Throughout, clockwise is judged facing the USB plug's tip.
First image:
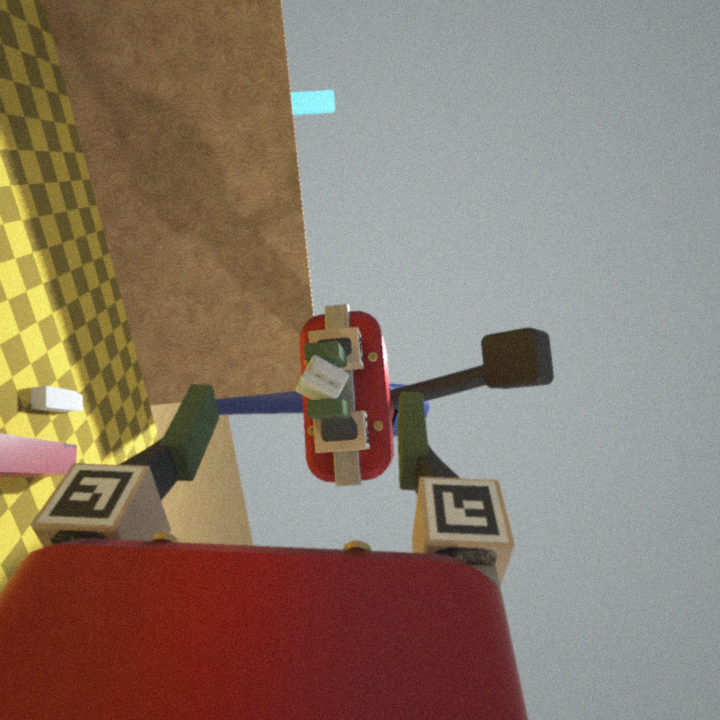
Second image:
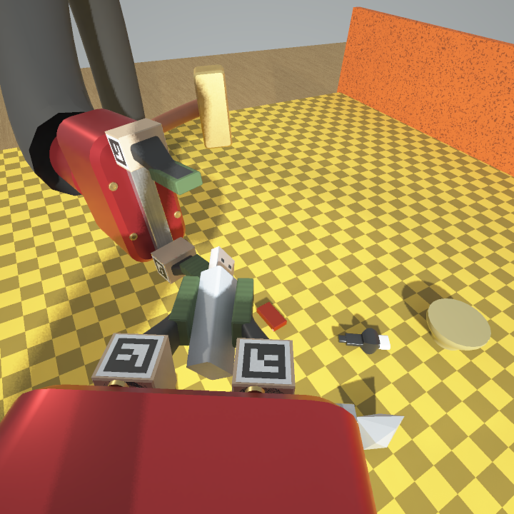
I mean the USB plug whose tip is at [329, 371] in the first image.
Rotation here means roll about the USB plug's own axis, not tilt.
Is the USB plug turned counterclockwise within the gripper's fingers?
no

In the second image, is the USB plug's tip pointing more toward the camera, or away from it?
away

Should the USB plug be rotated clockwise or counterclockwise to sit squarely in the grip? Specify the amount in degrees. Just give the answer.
32 deg counterclockwise

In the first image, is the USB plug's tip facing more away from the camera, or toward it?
toward
